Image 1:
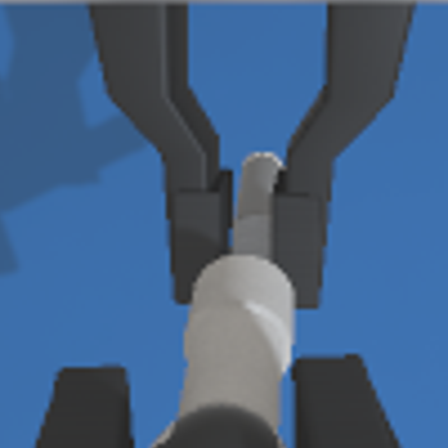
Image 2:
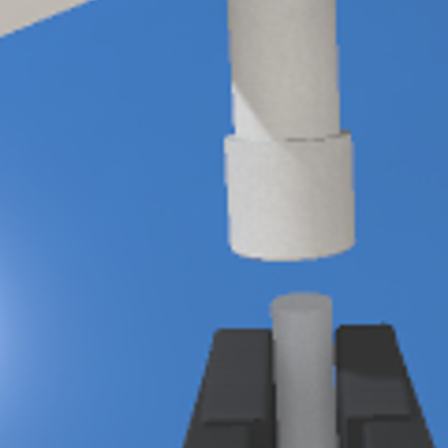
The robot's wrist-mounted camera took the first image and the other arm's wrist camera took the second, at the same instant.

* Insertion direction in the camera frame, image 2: [0.05, 0.99, 0.15]
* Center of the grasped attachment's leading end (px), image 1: (243, 298)
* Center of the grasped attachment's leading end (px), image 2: (293, 245)
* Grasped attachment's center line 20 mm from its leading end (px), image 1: (234, 368)
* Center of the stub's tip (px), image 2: (301, 301)
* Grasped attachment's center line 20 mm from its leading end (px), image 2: (285, 92)
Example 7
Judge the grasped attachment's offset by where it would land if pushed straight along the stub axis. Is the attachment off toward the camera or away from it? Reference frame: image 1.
toward
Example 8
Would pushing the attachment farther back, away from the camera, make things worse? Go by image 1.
No
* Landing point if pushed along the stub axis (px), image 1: (247, 264)
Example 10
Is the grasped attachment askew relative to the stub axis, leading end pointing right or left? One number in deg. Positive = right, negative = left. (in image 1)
0
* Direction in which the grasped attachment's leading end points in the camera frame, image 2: [0.05, 0.99, 0.15]
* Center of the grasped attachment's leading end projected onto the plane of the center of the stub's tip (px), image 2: (297, 329)
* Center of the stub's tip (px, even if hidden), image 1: (244, 323)
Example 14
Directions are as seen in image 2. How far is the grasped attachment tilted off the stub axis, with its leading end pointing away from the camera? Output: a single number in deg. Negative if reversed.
0
